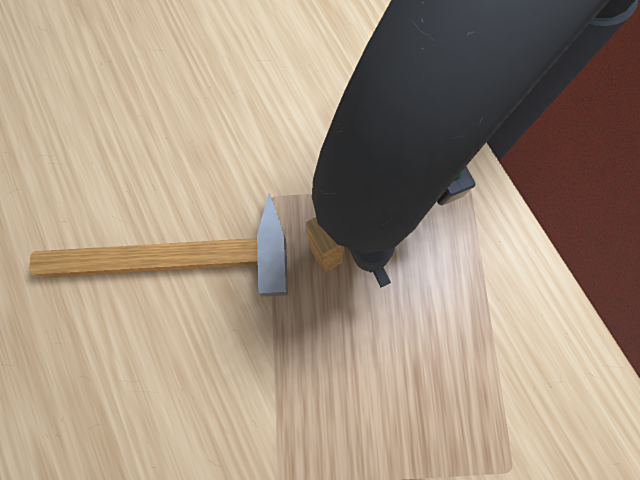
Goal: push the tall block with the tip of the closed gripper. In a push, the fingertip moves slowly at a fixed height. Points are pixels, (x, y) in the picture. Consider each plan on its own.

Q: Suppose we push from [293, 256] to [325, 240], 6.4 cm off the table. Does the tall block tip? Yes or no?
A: Yes

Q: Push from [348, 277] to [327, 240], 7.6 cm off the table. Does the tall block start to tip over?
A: Yes.
